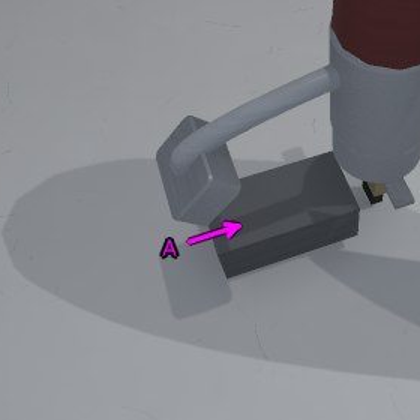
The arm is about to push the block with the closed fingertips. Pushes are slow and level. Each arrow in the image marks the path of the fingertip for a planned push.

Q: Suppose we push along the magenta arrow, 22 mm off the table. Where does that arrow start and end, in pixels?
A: From (189, 241) to (238, 226)

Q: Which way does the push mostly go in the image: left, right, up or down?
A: right

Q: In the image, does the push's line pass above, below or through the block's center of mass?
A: Through it

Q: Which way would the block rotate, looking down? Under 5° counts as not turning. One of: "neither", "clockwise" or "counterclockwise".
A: neither
